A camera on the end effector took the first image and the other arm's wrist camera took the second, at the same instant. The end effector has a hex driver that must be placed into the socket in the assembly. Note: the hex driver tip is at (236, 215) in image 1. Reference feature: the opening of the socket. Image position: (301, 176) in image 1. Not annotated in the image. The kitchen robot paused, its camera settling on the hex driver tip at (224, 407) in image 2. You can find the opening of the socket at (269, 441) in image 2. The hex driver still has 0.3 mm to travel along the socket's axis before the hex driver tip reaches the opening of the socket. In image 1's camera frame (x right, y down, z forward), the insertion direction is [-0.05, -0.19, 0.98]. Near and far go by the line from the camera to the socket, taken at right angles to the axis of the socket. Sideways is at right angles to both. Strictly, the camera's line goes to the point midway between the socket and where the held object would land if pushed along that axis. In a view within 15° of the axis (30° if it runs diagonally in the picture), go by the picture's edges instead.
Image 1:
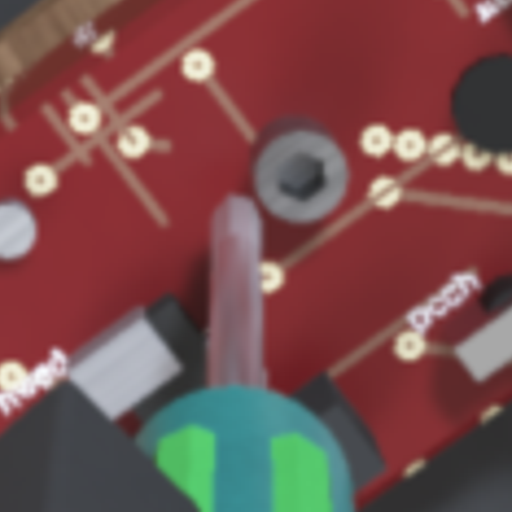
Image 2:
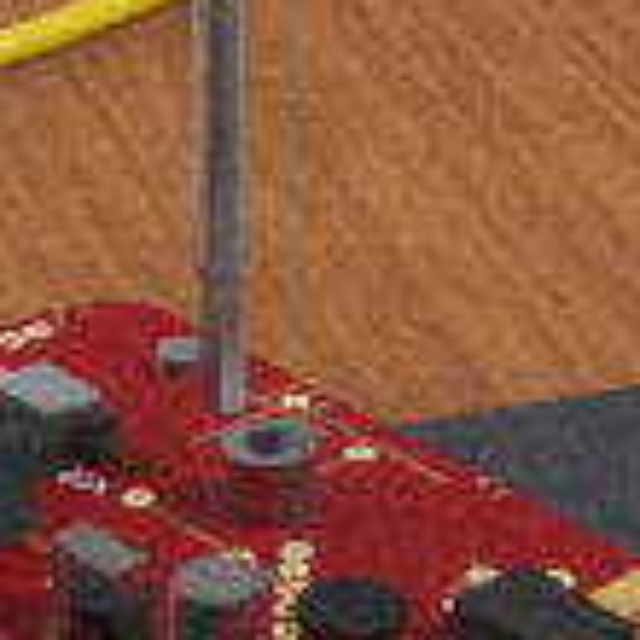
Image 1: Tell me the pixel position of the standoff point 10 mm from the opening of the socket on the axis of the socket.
(318, 215)
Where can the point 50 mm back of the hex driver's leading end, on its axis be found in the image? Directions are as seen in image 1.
(235, 473)
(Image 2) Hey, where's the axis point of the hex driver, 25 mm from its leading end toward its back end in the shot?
(218, 39)
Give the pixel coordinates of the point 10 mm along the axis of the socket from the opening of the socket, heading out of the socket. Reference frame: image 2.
(270, 302)
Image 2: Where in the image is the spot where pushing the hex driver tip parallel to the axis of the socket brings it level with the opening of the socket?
(224, 410)
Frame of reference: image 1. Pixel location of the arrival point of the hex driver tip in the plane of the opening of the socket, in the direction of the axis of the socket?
(236, 214)
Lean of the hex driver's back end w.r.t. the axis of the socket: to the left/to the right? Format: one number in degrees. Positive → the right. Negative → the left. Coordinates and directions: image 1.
-5
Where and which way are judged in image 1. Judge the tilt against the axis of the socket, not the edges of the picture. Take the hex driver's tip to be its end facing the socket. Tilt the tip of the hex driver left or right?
Left
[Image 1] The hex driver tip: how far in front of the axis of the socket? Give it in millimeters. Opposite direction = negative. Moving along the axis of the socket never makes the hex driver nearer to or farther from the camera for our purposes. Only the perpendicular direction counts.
-1
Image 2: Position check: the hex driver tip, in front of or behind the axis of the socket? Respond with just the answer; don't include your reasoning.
behind
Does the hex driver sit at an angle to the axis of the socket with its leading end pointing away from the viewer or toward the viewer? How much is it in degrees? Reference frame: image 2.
toward, 5°
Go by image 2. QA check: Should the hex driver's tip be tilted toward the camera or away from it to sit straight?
The tip should be tilted 5° away from the camera.
